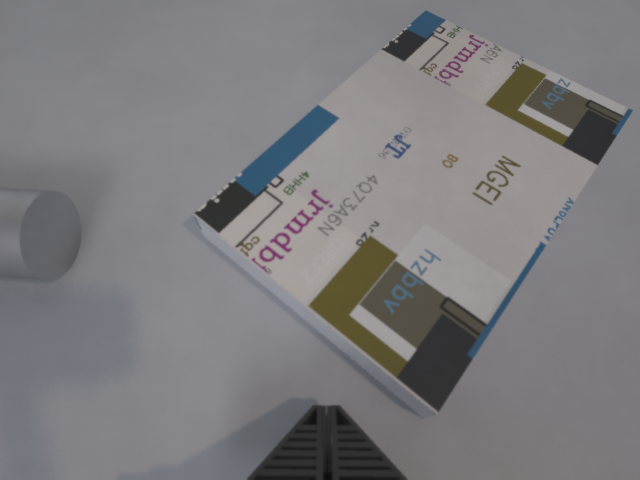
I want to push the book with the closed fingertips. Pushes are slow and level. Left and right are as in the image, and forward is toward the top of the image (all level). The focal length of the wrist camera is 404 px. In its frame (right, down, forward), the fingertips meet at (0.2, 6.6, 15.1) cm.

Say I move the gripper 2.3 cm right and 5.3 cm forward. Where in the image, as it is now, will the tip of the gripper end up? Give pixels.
(378, 282)

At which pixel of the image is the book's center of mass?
(424, 171)

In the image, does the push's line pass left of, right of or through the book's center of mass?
Through it

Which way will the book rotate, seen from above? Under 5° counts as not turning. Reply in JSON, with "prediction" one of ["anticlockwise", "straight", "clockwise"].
{"prediction": "straight"}

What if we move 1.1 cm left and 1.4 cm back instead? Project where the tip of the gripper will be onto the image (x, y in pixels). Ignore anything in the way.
(296, 459)

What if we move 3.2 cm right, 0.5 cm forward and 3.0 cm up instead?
(429, 390)

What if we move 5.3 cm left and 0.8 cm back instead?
(181, 440)

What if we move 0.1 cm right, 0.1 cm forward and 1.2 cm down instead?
(328, 416)

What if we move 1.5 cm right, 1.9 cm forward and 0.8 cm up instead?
(366, 361)
